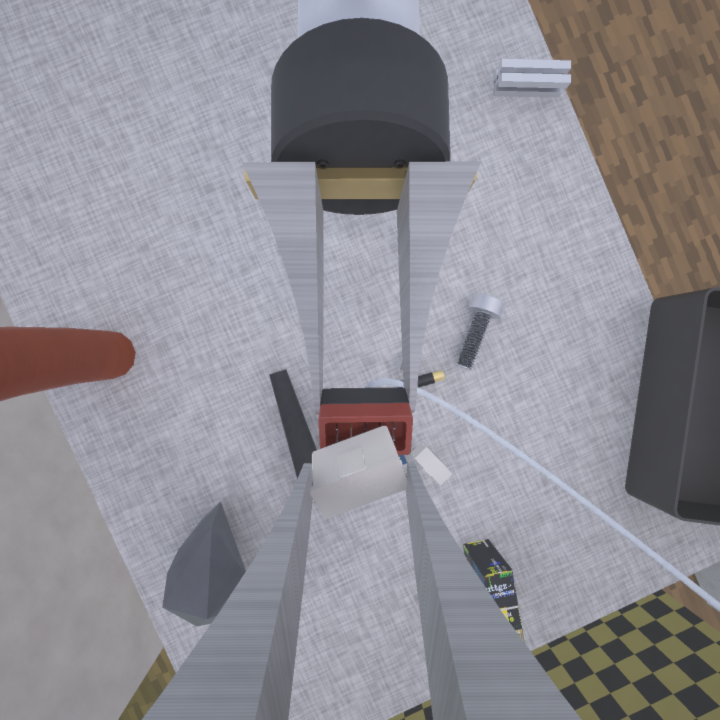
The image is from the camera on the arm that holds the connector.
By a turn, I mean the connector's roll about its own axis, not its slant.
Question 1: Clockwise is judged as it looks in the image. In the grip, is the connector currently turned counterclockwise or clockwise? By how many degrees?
counterclockwise, 20°
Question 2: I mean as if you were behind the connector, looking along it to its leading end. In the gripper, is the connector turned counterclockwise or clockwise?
counterclockwise
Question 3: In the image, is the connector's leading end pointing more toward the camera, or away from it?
away
